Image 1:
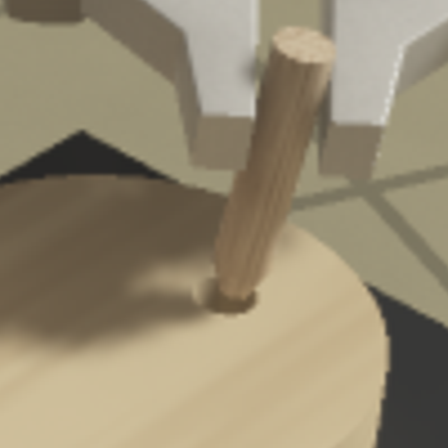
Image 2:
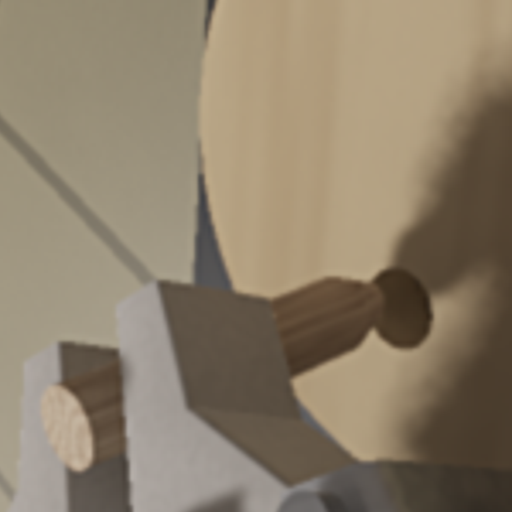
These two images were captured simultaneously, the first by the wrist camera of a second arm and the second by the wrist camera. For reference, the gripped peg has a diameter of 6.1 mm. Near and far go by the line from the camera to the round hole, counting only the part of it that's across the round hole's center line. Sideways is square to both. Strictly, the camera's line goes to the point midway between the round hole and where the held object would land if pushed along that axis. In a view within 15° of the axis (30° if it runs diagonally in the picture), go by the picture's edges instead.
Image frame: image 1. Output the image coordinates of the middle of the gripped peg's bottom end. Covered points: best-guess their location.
[233, 290]
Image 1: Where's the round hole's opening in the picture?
[225, 295]
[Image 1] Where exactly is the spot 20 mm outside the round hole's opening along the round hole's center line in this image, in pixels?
[245, 128]
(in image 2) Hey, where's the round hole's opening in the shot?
[398, 309]
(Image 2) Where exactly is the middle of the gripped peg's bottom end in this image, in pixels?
[371, 299]
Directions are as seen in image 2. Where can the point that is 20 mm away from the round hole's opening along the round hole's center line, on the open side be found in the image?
[227, 384]
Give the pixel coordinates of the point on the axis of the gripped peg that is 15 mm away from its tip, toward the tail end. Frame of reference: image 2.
[227, 361]
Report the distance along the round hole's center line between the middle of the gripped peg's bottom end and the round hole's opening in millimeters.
1.9 mm
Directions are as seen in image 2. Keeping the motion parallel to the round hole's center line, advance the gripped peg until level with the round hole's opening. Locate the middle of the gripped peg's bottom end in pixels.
[385, 293]
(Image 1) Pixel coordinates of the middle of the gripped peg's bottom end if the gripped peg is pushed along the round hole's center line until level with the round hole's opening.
[231, 304]
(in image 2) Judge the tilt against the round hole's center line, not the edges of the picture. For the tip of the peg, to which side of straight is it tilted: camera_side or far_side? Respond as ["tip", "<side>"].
["tip", "camera_side"]
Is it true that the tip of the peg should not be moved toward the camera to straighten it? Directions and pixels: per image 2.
Yes
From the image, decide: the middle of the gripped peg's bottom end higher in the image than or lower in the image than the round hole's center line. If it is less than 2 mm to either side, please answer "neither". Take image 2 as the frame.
neither
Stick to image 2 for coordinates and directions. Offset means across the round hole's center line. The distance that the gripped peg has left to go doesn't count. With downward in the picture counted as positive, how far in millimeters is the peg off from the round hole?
-1.5 mm
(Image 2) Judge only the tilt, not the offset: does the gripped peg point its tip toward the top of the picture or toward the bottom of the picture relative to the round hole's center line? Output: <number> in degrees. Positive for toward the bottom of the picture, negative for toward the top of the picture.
0
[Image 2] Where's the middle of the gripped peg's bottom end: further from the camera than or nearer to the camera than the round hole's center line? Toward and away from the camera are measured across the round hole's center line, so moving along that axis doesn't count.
Further
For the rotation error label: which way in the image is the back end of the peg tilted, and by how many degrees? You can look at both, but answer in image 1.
Right, 8°
